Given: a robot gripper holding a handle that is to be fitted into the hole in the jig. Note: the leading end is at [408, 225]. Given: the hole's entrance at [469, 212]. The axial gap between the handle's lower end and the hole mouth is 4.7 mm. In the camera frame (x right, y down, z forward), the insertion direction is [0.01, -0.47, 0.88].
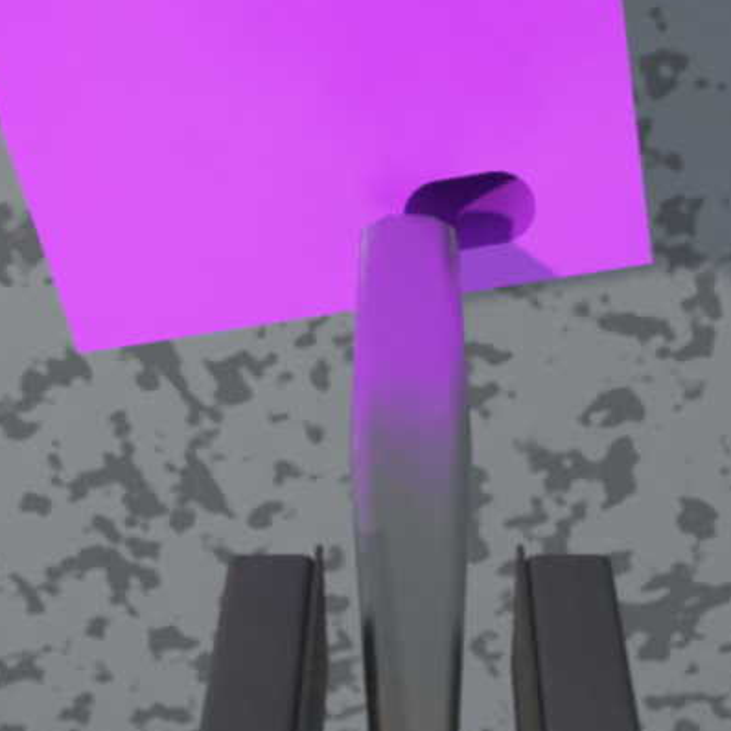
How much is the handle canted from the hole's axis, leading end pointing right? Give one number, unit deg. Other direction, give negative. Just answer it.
-1

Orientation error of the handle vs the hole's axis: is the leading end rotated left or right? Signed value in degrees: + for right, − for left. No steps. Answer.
-1

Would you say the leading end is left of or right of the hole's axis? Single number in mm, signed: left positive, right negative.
8.6

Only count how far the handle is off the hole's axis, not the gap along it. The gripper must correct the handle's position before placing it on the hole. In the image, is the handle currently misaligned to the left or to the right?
To the left

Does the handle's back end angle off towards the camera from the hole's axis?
no

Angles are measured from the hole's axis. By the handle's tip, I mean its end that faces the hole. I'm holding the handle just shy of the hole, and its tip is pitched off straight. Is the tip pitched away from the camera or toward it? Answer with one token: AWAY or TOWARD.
TOWARD

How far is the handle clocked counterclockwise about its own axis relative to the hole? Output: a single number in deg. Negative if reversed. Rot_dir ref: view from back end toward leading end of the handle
-11

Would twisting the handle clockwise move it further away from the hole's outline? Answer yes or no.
Yes
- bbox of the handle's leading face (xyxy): [379, 214, 437, 236]
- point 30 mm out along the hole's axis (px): [474, 310]
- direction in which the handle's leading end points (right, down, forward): [-0.01, -0.56, 0.83]
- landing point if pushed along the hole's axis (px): [408, 212]
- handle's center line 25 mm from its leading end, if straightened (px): [404, 308]
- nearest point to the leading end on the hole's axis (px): [470, 225]
